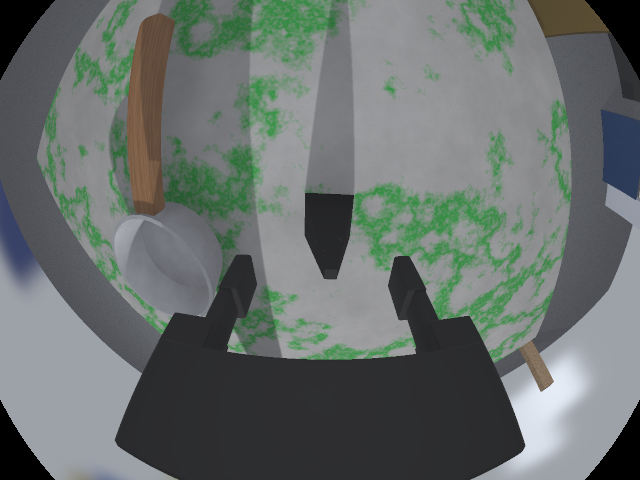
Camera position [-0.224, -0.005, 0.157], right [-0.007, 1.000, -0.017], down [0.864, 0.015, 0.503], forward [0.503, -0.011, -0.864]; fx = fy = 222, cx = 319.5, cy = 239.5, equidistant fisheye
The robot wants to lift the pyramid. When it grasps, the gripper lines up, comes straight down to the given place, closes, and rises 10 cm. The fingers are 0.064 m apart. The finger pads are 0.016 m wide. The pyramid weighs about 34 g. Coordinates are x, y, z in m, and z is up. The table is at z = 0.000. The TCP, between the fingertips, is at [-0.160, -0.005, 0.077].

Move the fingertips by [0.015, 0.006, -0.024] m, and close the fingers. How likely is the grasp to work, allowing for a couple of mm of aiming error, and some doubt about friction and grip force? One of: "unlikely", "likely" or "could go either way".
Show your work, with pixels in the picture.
Open fingertips: [278, 265] and [386, 266]
Their height above the table: 0.053 m
Way in: clear.
The fingers overlap it by 0.017 m from their tips.
Width at the pads: 0.013 m
Once gripped, the pads press on it about 10° from head-on.
Weight: about 34 g
Center of mass: [328, 228], 0.004 m horizontally from the middle of where it's gripped
The pads can hold that.
Answer: likely

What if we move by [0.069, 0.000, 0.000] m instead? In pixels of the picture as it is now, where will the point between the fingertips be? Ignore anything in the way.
[321, 351]

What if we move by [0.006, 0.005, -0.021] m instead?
[331, 257]

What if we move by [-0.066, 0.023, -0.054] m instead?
[365, 120]
